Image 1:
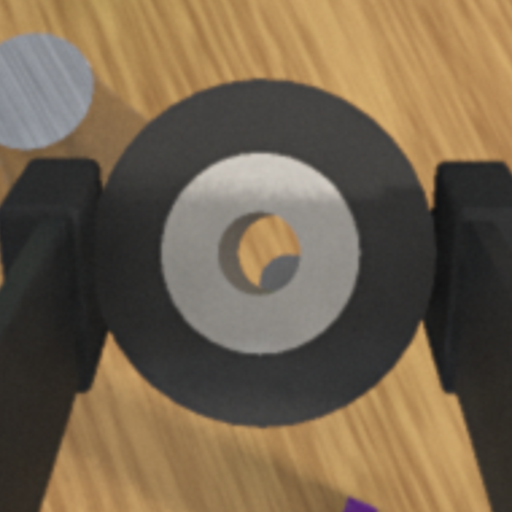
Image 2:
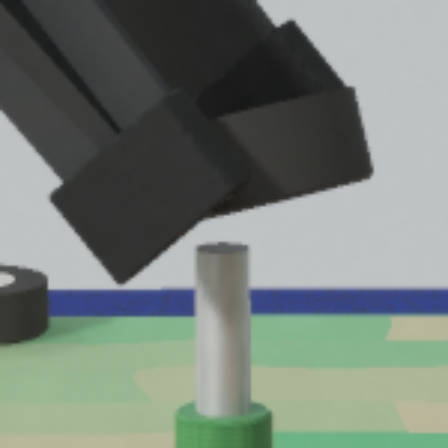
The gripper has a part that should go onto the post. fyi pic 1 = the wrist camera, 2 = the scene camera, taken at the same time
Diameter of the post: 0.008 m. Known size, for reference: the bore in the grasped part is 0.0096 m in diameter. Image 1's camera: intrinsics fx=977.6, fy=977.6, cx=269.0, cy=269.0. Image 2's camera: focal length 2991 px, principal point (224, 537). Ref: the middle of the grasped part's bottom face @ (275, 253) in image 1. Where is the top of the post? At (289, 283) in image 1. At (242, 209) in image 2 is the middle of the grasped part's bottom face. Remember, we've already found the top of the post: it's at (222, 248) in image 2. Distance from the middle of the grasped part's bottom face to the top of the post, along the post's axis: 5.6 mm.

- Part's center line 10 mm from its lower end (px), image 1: (263, 253)
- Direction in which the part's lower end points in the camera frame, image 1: [0.15, -0.02, 0.99]
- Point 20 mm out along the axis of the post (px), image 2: (221, 111)
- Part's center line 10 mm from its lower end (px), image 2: (226, 142)
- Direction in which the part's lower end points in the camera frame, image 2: [0.23, 0.97, 0.12]
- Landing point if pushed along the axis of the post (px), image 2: (242, 247)
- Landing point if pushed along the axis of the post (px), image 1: (278, 264)

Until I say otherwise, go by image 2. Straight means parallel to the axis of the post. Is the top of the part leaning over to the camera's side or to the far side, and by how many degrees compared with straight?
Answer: To the far side, 10 degrees.

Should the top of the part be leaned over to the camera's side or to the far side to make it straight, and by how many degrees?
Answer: To the camera's side, 10 degrees.

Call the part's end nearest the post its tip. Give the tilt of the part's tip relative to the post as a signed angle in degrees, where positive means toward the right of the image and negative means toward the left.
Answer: +13°

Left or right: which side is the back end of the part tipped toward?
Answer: Left
